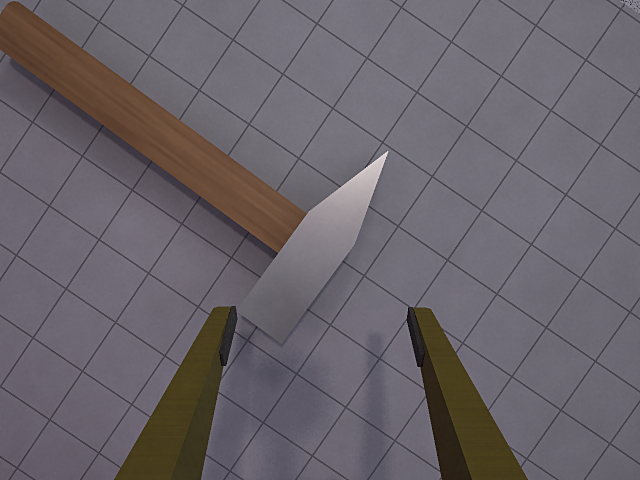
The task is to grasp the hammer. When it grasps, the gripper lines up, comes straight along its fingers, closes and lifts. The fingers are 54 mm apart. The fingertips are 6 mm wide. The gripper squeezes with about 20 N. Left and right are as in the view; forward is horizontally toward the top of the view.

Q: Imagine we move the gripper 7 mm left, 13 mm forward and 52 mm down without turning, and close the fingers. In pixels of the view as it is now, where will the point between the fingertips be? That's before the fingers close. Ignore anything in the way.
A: [306, 260]

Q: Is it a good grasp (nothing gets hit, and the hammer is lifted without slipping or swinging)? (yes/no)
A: no

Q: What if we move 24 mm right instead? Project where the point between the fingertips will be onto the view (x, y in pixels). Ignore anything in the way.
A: [396, 312]

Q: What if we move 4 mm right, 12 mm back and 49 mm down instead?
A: [330, 320]

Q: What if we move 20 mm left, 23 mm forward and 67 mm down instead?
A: [278, 237]

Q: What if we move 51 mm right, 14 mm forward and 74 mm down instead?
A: [429, 255]

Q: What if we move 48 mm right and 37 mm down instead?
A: [443, 296]

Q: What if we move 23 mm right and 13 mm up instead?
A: [400, 321]

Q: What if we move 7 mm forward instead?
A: [322, 289]

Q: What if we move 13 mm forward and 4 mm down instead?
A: [322, 269]
